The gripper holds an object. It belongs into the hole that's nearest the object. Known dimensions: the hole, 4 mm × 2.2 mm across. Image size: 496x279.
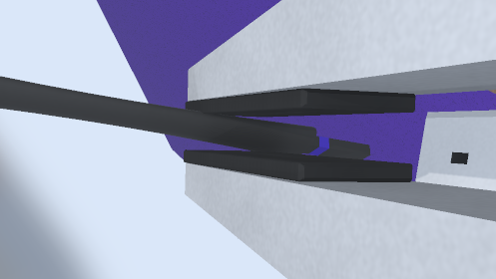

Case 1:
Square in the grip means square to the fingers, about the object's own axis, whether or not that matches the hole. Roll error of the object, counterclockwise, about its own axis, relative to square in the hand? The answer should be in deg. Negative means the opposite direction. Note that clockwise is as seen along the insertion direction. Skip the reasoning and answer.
22
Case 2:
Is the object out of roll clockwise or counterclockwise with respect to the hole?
Counterclockwise
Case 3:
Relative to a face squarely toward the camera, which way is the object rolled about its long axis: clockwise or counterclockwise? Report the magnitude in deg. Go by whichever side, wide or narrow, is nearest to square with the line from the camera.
Counterclockwise, 25°
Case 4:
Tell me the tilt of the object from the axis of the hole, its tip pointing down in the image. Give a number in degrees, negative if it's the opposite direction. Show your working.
Tip at (364, 153)
50 mm back along its center line: (90, 107)
If it were straight, that would be at (94, 101)
The difference has a component of 7.1 px down in the image
At about 6.33 px/mm, that's 7.1 / 6.33 = 1.1 mm
Its rear end leans asin(1.1 / 50) = 1° that way, so its tip points up in the image
Answer: -1
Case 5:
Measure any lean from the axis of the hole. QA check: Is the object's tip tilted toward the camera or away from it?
The tip is tilted 3° toward the camera.
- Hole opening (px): (459, 158)
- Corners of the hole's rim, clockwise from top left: (452, 152), (468, 153), (466, 164), (450, 163)
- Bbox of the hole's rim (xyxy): [450, 152, 468, 164]
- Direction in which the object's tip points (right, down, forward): [0.96, 0.15, 0.23]
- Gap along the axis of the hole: 21.1 mm
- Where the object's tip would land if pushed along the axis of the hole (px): (457, 171)
